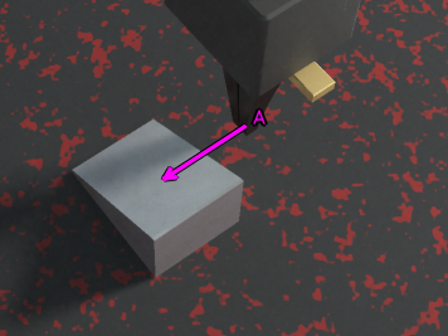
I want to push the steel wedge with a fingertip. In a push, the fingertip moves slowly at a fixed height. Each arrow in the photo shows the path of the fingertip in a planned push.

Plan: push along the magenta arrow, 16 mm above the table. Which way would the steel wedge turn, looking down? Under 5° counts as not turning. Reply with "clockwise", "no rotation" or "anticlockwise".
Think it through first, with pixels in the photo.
The push goes from (244, 126) to (164, 178).
In the photo, it goes mostly left.
The center of mass is at (166, 198).
The push's line passes above the center of mass.
Pushing left, above the center of mass, turns it counterclockwise.
Answer: anticlockwise
